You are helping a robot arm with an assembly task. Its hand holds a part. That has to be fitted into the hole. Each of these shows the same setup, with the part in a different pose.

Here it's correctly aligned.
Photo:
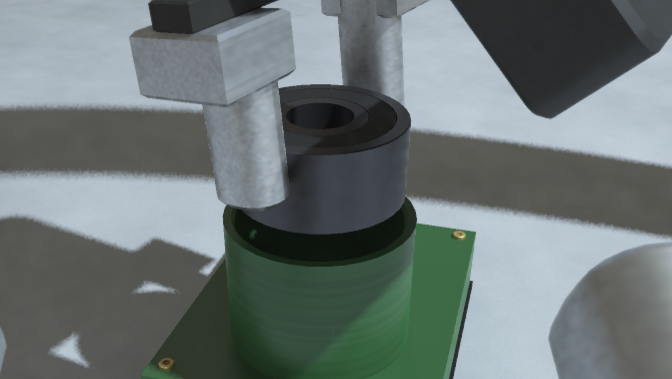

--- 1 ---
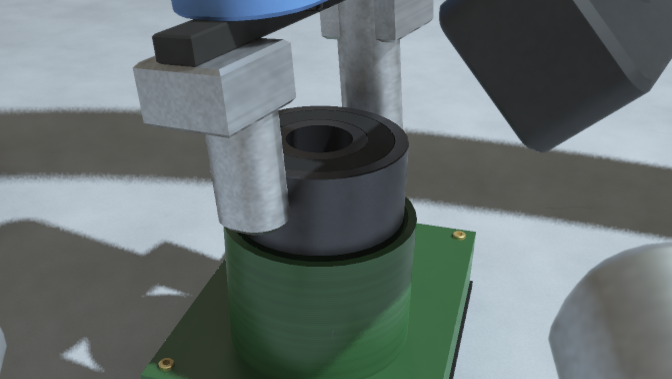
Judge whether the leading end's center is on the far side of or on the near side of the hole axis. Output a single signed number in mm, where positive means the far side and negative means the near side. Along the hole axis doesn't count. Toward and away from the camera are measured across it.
0.0
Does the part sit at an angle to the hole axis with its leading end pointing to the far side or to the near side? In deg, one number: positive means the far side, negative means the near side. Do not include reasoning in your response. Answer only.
0

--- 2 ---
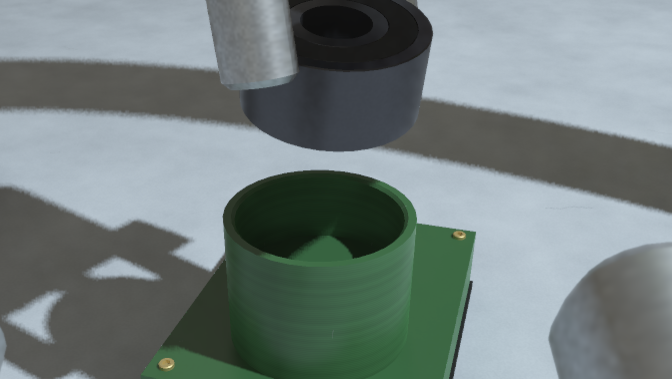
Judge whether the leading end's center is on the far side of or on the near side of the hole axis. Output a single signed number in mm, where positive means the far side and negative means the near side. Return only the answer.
3.9
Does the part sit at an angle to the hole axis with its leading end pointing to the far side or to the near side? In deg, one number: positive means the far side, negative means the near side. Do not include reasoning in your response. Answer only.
10

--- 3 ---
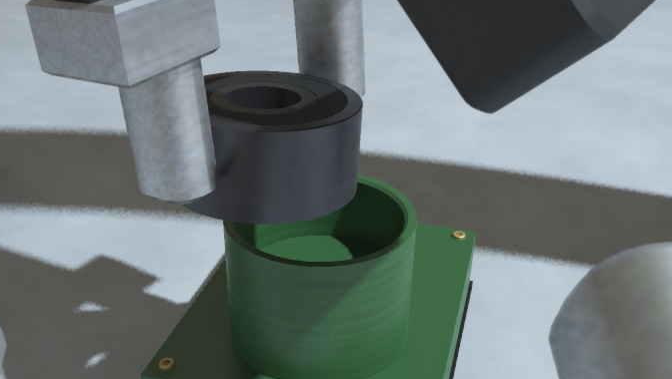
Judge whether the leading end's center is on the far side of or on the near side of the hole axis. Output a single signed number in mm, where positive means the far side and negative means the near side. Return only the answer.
-15.3
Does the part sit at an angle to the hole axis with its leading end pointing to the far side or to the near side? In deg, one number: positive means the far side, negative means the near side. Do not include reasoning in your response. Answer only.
-4

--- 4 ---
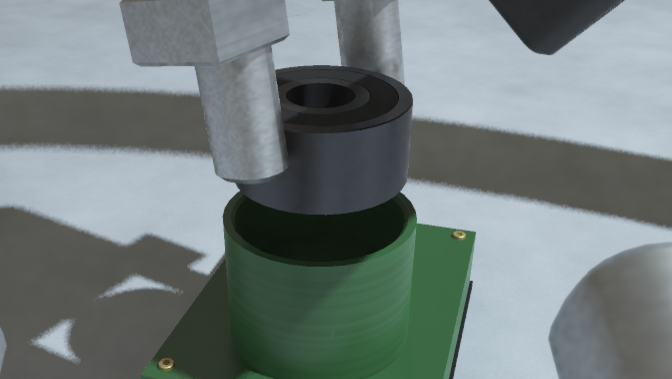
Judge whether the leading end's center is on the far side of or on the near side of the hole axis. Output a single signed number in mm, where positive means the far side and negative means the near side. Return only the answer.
-0.1
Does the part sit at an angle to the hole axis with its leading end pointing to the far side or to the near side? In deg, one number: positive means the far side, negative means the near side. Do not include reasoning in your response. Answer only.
0

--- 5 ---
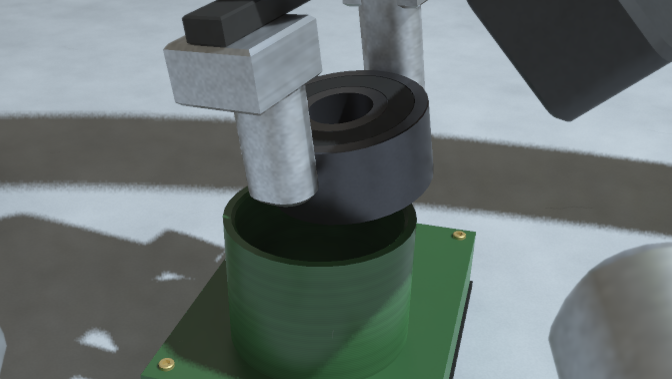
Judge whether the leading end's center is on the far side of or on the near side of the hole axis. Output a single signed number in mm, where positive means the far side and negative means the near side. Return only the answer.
9.6
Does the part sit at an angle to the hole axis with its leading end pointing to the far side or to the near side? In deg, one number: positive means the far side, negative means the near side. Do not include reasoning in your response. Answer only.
5

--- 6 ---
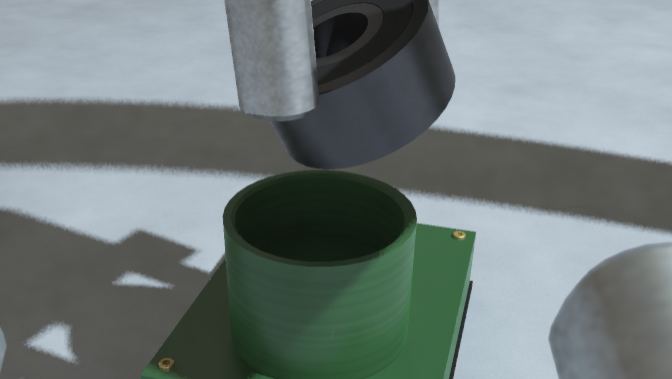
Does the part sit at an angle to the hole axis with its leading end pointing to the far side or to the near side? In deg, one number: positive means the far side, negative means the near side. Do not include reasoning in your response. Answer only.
13

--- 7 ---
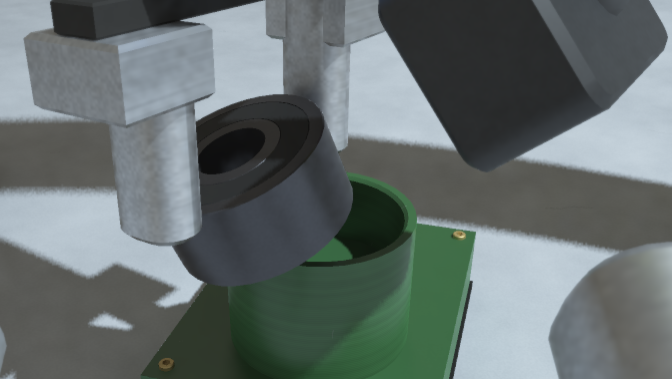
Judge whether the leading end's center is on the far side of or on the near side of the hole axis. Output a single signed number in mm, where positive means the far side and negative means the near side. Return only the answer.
-17.4
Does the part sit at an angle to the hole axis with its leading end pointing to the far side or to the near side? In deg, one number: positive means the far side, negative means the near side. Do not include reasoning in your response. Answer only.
7
